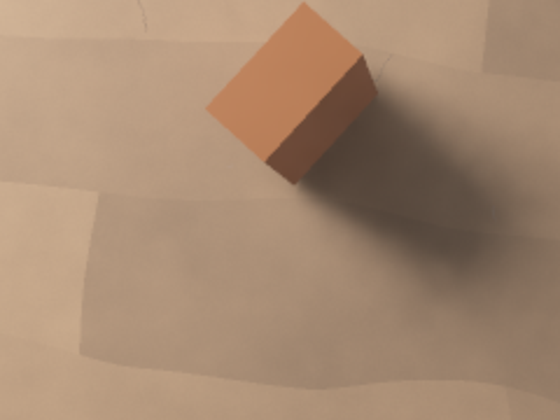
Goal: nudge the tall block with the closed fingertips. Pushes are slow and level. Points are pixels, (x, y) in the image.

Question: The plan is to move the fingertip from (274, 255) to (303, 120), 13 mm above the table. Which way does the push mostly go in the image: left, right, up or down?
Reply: up

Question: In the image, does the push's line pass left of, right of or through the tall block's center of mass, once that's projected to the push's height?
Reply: Through it

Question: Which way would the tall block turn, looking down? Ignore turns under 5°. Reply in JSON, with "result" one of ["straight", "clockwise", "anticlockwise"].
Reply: {"result": "straight"}
